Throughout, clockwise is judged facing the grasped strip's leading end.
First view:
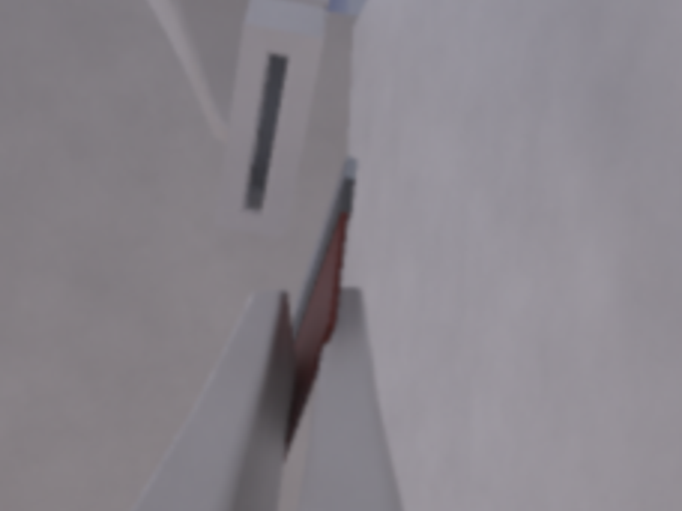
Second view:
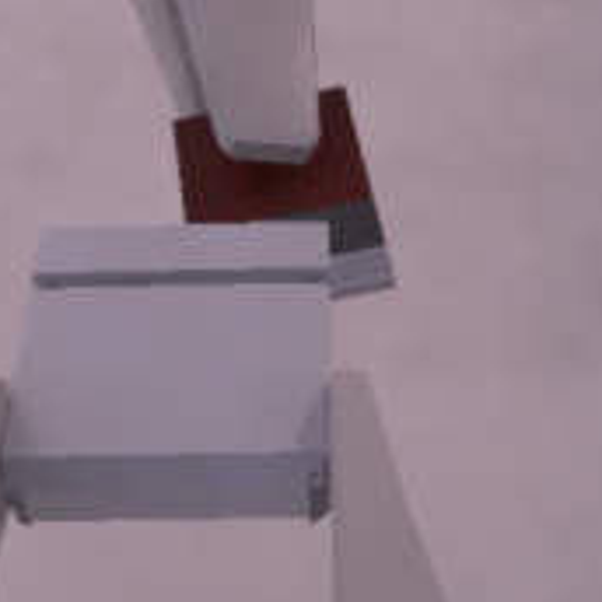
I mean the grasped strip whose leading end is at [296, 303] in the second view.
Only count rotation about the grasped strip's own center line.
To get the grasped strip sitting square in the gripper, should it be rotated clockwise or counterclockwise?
Clockwise
